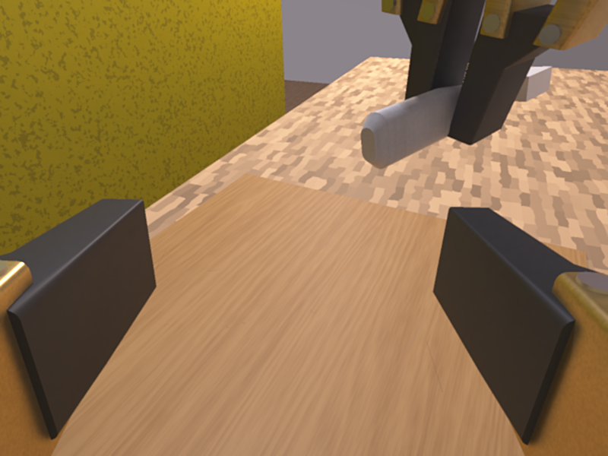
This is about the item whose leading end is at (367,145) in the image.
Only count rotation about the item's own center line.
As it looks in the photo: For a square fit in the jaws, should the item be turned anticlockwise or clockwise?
Clockwise
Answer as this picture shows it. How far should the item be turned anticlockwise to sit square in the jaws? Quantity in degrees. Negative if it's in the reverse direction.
-16
